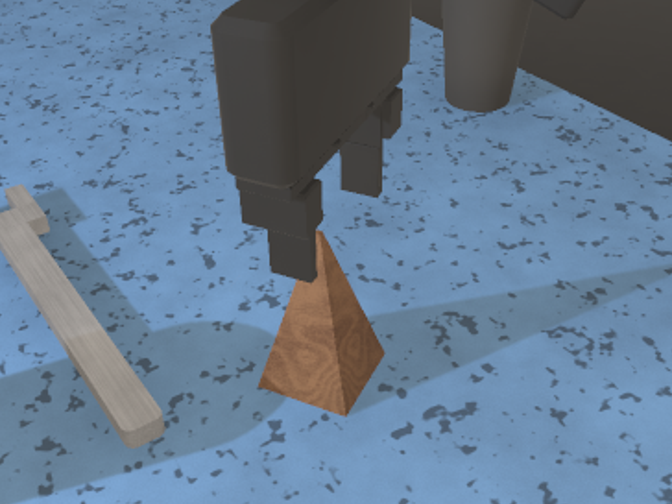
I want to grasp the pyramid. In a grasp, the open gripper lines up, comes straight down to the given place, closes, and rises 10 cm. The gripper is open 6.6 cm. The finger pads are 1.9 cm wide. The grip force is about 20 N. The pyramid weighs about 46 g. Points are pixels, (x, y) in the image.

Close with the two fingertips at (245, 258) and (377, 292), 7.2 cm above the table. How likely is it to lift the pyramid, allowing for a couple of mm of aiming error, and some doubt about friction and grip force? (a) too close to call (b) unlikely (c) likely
c
